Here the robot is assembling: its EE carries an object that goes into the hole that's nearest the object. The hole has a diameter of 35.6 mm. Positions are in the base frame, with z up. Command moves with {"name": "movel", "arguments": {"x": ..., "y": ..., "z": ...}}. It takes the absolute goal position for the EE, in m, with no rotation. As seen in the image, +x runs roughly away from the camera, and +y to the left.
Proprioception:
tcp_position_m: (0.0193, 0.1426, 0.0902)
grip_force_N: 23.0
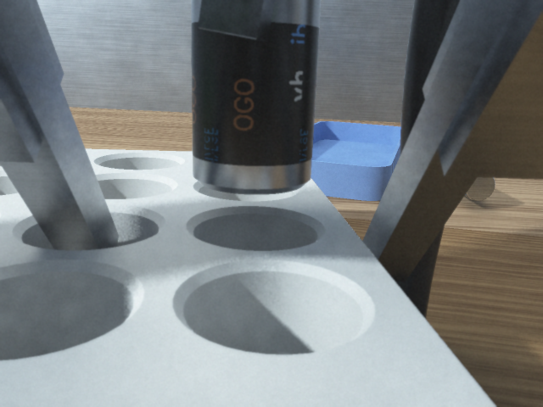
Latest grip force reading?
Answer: 23.0 N

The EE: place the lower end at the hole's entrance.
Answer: {"name": "movel", "arguments": {"x": 0.0124, "y": 0.1415, "z": 0.0790}}
